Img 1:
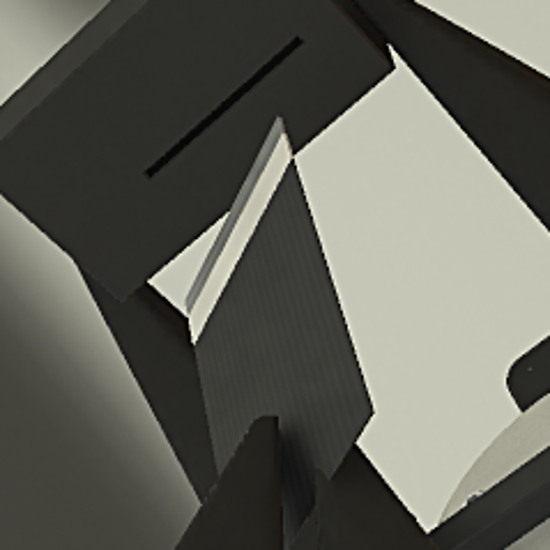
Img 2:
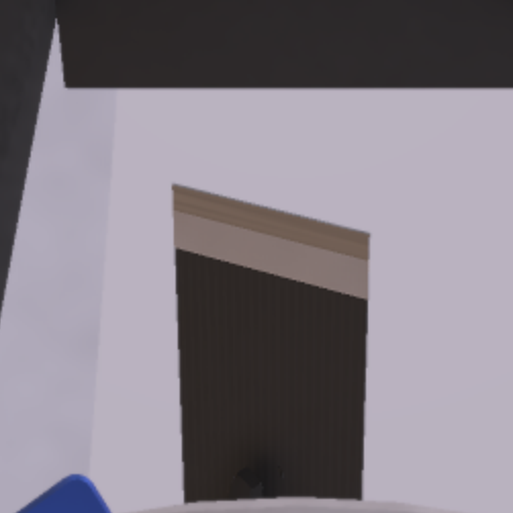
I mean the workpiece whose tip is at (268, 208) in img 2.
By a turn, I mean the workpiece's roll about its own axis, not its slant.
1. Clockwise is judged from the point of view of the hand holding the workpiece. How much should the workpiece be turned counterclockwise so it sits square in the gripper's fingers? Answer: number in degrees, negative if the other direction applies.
29
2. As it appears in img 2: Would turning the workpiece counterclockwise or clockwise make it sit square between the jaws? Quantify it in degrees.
clockwise, 29°
